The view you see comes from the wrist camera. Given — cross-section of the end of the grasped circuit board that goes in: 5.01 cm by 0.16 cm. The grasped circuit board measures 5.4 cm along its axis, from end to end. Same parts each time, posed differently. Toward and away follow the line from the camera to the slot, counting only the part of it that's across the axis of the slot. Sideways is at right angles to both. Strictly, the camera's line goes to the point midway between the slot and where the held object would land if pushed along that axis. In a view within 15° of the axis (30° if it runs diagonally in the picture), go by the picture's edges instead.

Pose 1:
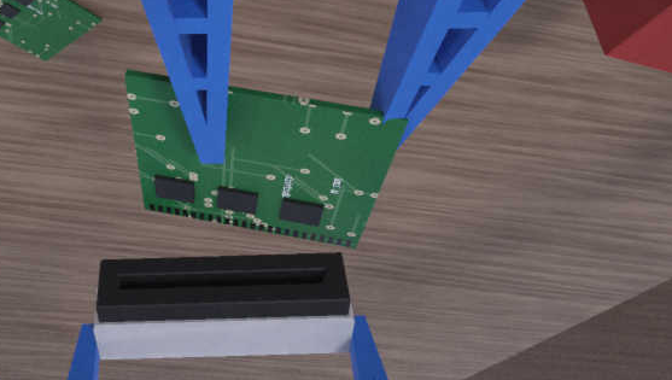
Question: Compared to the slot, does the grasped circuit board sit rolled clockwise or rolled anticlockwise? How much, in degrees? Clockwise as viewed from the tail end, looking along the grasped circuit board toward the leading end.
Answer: Clockwise, 13 deg
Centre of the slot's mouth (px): [221, 278]
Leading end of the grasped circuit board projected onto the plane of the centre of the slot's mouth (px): [247, 275]
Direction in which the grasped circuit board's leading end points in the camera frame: [0.01, 0.57, 0.82]
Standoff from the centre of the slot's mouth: 20.3 mm

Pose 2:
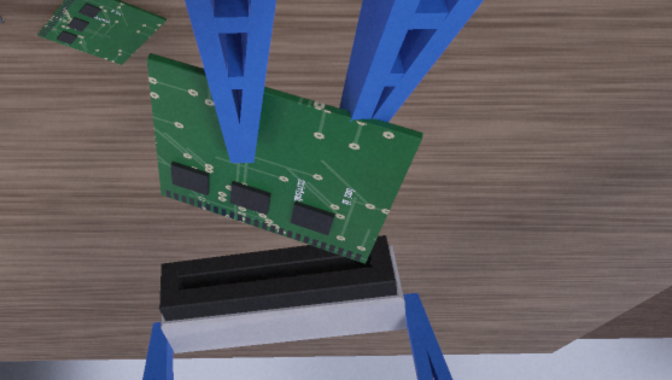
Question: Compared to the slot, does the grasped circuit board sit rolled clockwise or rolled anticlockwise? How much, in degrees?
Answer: Clockwise, 22 deg
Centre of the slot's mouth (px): [272, 271]
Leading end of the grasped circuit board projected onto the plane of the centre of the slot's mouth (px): [280, 290]
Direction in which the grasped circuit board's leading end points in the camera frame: [0.01, 0.57, 0.82]
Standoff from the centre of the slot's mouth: 30.1 mm

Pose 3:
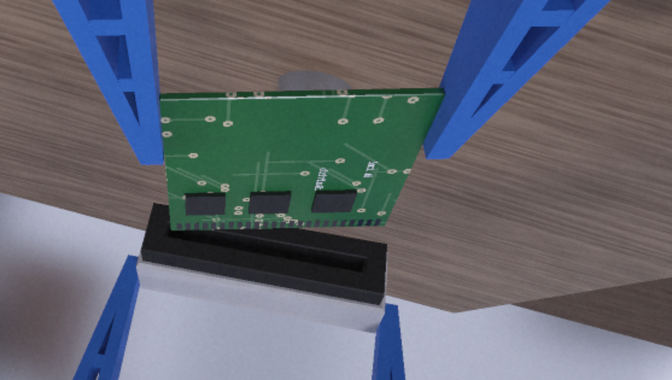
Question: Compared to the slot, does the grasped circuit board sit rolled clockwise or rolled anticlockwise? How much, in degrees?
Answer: Anticlockwise, 13 deg
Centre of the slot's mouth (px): [263, 246]
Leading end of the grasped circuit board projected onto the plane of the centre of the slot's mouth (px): [272, 260]
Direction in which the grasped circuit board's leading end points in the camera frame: [0.01, 0.57, 0.82]
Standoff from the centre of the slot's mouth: 20.2 mm

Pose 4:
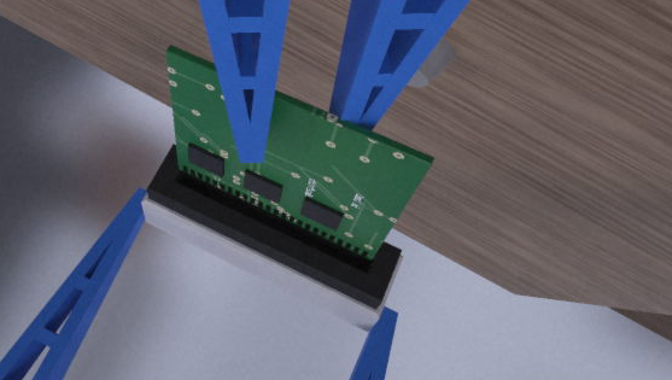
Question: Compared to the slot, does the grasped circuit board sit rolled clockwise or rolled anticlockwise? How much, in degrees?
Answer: 0 deg
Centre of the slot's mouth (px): [271, 218]
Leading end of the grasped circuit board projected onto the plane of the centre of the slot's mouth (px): [271, 220]
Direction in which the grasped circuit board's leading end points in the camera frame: [0.03, 0.49, 0.87]
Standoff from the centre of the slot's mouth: 7.4 mm

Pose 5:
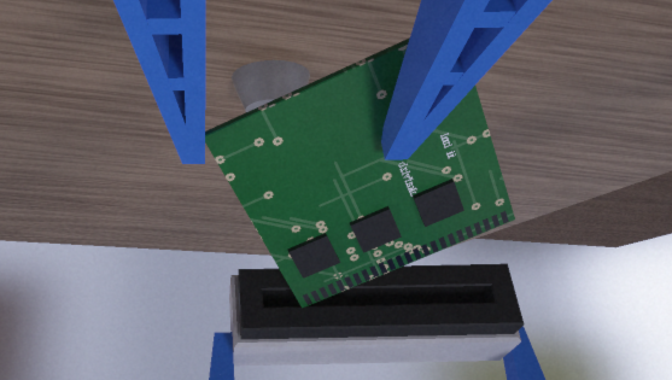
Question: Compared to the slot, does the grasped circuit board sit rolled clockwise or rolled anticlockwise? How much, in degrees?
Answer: Anticlockwise, 11 deg
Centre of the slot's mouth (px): [378, 295]
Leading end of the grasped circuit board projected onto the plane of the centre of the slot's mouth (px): [397, 277]
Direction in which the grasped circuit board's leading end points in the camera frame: [0.42, 0.74, 0.52]
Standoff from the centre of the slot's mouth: 8.7 mm

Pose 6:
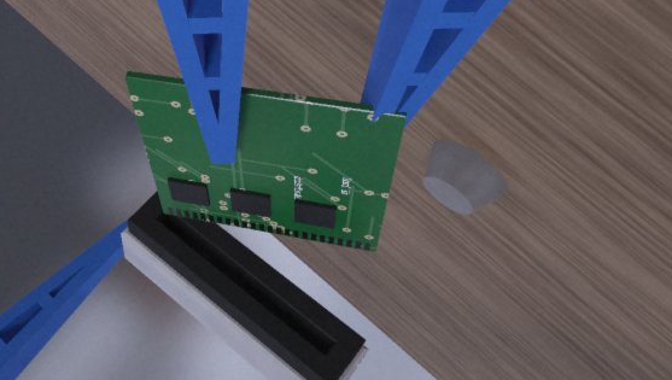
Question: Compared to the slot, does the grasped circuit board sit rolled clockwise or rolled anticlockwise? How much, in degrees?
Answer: Anticlockwise, 27 deg
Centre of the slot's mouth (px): [240, 276]
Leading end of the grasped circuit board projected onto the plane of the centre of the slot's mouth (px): [262, 251]
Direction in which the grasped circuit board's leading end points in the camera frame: [0.10, 0.59, 0.80]
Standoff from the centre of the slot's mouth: 12.2 mm

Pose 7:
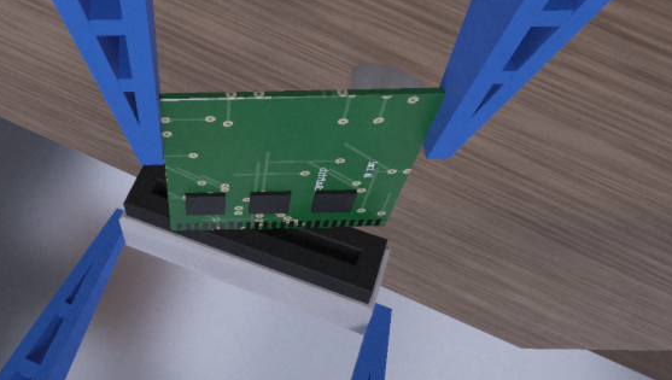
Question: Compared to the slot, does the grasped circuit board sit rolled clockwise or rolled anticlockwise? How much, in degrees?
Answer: Anticlockwise, 24 deg
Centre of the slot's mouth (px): [252, 220]
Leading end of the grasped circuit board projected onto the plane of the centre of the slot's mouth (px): [277, 231]
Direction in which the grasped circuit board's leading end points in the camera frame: [0.01, 0.57, 0.82]
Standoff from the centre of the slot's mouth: 3.2 mm

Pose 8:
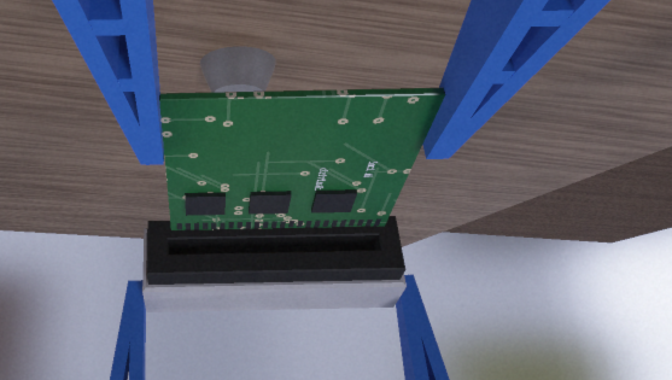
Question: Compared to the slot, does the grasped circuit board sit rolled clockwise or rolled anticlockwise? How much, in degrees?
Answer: 0 deg
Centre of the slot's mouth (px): [274, 244]
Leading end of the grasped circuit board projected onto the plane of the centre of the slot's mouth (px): [274, 244]
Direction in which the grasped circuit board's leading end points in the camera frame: [0.01, 0.57, 0.82]
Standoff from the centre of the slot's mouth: 10.9 mm
